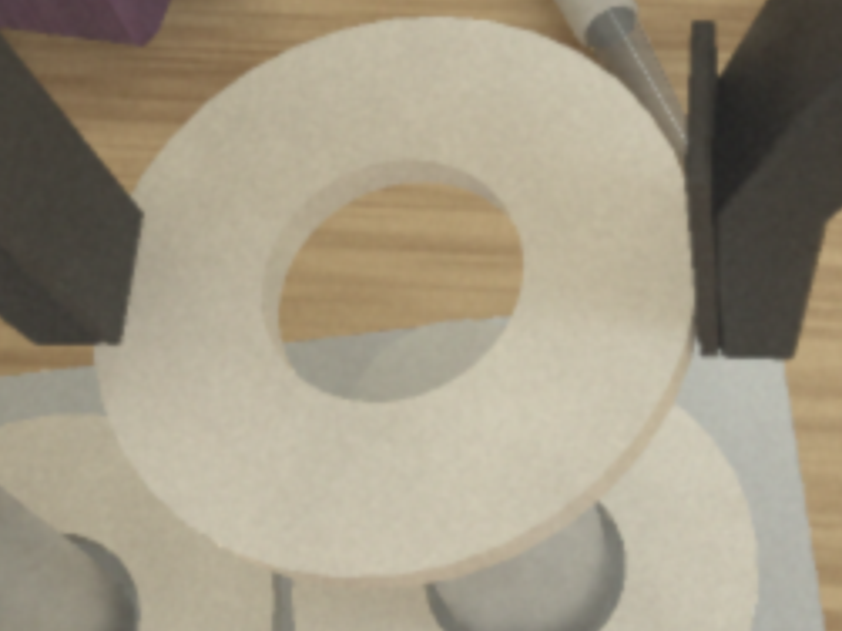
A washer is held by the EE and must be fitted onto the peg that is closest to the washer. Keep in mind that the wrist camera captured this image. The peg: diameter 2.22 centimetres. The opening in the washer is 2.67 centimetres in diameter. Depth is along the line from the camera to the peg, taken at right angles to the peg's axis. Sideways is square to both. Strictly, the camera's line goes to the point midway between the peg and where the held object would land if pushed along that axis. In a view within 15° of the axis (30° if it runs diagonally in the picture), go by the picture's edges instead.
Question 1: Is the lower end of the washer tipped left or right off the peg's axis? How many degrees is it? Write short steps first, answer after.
Lower end at (405, 297)
10 mm back along its center line: (373, 251)
If it were straight, that would be at (383, 247)
The difference has a component of 10.8 px left
At about 10.62 px/mm, that's 10.8 / 10.62 = 1.0 mm
Its rear end leans asin(1.0 / 10) = 6° that way, so its lower end points right
=> Right, 6°
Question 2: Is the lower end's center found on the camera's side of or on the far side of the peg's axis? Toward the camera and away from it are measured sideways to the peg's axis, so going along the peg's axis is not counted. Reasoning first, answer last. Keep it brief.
Lower end at (405, 297), peg at (456, 416)
Gap along the axis ≈ 5.0 mm
Pushed straight on, it lands at (415, 320)
Its miss has a component of 104.8 px away from the camera
Scale that way ≈ 8.62 px/mm
Offset = 104.8 / 8.62 = 12.2 mm
=> Far side
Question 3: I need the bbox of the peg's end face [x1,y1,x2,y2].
[348, 319, 565, 518]
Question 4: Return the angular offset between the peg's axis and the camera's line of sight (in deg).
26°
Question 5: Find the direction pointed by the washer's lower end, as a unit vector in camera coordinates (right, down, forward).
[0.11, 0.35, 0.93]
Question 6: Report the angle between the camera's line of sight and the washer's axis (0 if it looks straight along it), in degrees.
32°
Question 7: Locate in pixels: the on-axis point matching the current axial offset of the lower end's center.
(447, 396)
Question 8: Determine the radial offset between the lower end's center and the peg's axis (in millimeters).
12.2 mm
